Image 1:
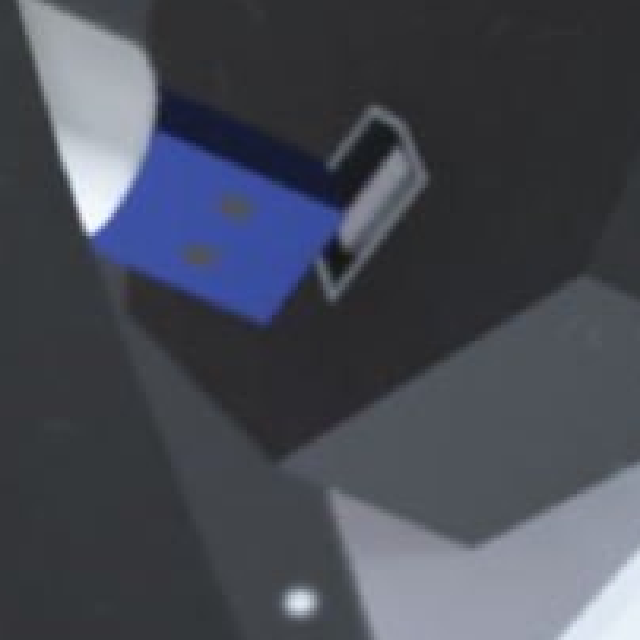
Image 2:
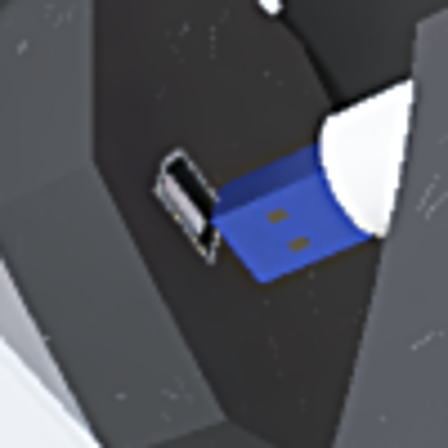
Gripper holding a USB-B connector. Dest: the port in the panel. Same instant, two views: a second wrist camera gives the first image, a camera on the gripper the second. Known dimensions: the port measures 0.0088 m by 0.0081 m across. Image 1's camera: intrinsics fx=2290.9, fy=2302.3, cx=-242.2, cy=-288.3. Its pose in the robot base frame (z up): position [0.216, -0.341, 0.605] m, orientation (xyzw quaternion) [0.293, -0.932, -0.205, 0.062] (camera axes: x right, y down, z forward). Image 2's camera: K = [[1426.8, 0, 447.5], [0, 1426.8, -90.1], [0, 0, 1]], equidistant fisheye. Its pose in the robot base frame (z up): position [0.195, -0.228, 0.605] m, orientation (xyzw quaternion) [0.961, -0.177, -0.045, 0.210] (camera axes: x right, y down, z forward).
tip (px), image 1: x=295, y=229
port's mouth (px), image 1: x=360, y=193
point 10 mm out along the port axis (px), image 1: x=214, y=126
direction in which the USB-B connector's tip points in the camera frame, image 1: [0.89, 0.41, 0.18]
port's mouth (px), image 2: x=191, y=200
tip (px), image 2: x=239, y=228
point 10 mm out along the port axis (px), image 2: x=278, y=162
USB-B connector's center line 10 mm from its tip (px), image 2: x=333, y=187
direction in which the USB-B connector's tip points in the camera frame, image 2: [-0.87, 0.44, 0.21]
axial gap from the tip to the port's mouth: 6.6 mm
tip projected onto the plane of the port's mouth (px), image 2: x=179, y=253
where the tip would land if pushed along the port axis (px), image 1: x=397, y=275
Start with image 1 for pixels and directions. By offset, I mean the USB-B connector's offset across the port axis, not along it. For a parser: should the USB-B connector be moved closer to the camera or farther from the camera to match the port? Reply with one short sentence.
It should be moved farther from the camera.
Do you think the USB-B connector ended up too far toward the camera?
Yes
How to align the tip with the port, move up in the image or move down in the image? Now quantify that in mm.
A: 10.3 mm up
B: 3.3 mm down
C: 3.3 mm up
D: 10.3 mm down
C
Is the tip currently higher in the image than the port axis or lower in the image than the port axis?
lower
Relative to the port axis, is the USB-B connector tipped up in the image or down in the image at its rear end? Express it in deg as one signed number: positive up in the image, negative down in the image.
-0.4
